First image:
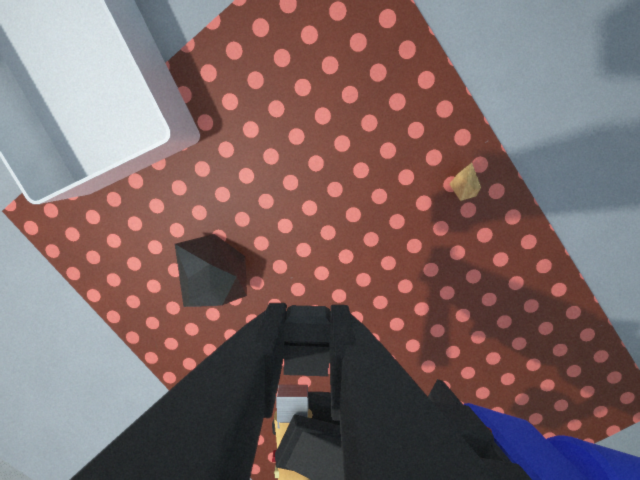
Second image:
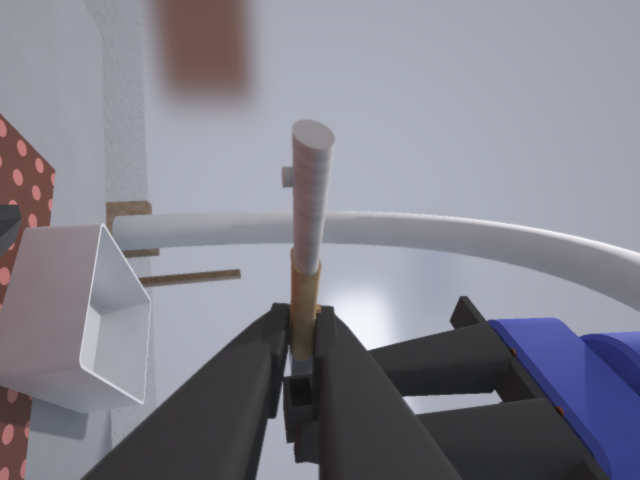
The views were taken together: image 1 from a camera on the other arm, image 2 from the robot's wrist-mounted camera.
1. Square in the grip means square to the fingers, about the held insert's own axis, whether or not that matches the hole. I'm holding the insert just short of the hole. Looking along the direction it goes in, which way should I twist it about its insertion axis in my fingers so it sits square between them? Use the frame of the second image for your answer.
Clockwise

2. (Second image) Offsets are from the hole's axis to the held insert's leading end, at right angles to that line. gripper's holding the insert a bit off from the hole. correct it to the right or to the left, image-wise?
to the right

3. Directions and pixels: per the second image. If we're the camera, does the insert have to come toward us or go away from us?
toward us

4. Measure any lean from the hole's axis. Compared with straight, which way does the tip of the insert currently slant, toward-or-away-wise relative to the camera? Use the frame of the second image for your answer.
Away from the camera

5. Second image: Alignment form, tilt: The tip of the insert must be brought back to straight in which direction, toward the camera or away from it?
The tip must be brought back 2° toward the camera.

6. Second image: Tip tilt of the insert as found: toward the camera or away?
As found, the tip is tilted 2° away from the camera.
